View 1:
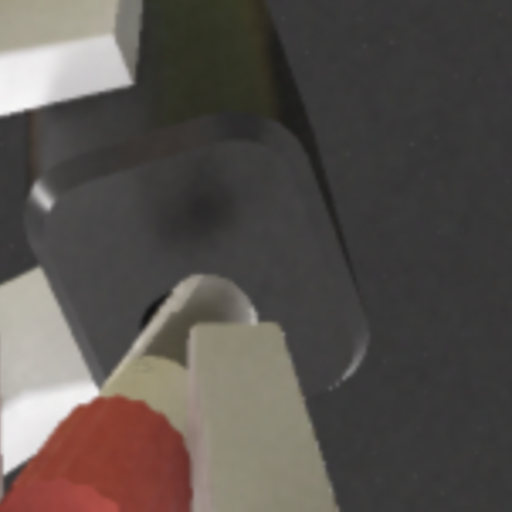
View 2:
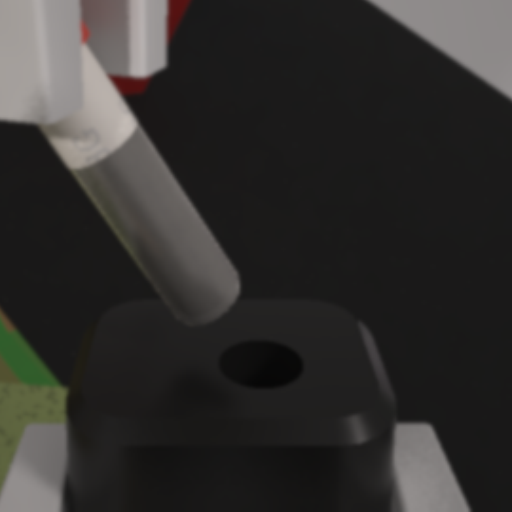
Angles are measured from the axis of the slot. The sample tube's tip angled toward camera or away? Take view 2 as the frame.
away

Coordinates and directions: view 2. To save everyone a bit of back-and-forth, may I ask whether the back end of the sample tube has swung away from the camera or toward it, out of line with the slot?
Toward

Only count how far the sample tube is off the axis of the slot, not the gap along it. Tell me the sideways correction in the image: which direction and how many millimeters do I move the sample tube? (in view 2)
Right, 5.5 mm

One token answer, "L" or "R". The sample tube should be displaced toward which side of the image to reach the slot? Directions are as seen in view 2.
R

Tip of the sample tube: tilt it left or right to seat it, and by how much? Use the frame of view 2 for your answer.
Left by 29.3°

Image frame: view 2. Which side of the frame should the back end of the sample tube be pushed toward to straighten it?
Right

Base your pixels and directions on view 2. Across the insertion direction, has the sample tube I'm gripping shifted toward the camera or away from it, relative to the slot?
It has shifted away from the camera.

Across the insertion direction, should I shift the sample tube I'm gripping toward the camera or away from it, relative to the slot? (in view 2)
I should shift it toward the camera.
